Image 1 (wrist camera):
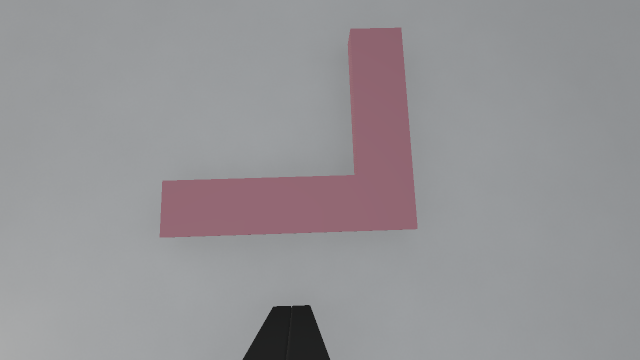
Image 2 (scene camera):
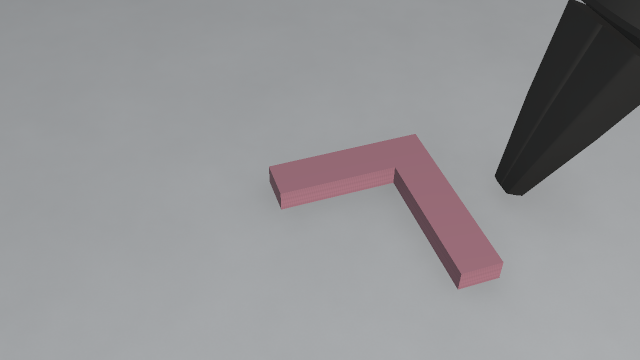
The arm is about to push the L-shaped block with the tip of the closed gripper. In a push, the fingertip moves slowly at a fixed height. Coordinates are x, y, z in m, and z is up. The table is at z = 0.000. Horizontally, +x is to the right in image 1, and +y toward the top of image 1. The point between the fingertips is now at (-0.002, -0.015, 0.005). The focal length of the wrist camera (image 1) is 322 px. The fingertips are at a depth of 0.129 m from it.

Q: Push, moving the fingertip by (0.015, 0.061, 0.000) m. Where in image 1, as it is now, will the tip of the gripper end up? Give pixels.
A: (329, 166)

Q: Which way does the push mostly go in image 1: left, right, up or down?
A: up

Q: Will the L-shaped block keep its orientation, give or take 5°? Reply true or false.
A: true
